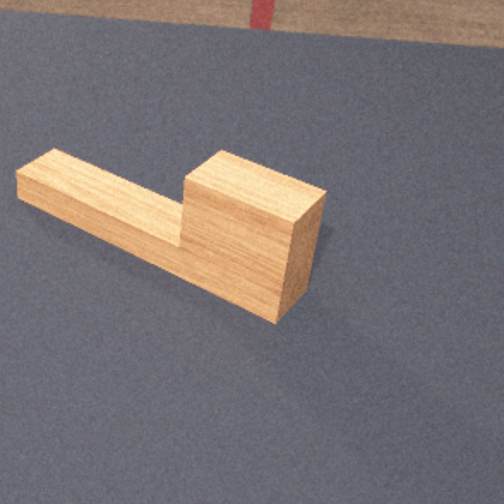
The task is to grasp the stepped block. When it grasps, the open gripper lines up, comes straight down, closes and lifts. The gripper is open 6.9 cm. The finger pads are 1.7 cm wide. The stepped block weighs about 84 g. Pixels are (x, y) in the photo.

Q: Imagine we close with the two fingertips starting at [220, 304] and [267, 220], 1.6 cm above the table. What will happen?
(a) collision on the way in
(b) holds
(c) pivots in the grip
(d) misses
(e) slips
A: b
